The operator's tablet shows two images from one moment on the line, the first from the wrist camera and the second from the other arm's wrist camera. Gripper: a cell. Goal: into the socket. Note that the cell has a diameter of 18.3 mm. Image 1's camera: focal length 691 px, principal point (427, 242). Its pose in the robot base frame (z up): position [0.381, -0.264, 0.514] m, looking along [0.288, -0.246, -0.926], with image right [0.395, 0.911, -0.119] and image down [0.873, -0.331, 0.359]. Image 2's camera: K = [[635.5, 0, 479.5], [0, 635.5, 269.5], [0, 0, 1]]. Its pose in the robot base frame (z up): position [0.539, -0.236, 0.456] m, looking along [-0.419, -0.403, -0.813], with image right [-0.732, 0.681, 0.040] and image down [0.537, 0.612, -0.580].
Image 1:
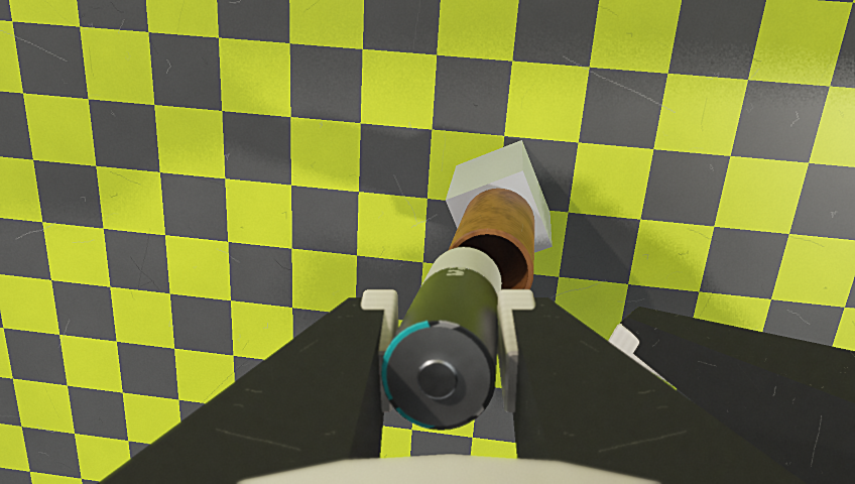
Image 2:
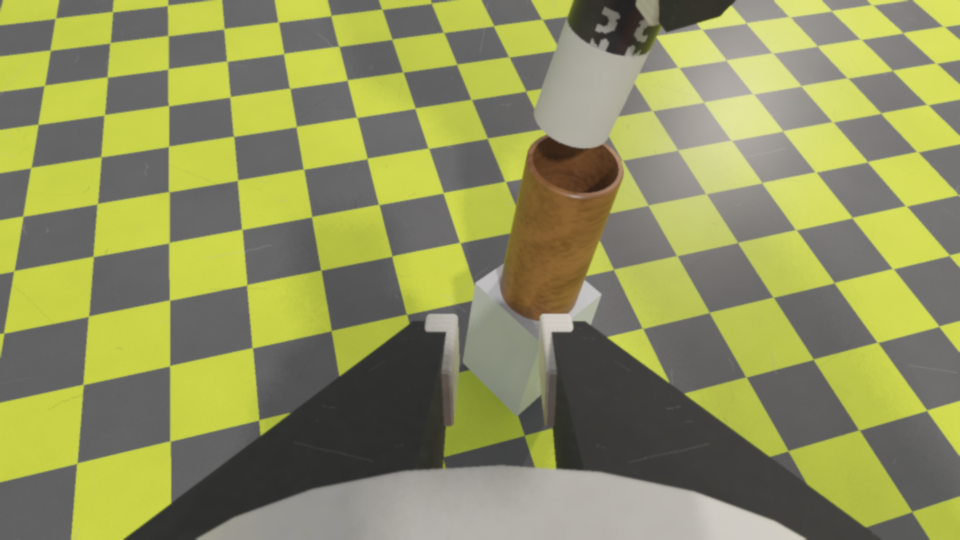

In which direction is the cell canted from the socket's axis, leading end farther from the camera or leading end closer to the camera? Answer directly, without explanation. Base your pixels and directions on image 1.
Farther
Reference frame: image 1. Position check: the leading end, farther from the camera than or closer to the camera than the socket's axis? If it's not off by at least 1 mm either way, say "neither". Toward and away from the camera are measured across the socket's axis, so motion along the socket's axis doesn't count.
Farther
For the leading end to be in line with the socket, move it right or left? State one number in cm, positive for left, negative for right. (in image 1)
-0.51
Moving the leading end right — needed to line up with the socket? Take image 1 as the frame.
Yes
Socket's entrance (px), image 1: (487, 272)
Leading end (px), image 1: (464, 282)
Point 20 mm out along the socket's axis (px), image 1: (481, 300)
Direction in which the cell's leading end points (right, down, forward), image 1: [0.12, -0.17, 0.98]
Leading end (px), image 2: (571, 122)
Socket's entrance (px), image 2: (575, 162)
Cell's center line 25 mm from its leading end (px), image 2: (612, 24)
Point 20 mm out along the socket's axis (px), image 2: (596, 91)
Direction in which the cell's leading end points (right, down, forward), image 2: [-0.22, 0.62, 0.75]
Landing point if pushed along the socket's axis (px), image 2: (564, 148)
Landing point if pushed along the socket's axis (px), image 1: (467, 273)
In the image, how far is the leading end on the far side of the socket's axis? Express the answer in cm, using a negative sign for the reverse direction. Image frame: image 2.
+0.40
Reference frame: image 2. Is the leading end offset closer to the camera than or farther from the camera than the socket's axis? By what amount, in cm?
Farther, 0.40 cm
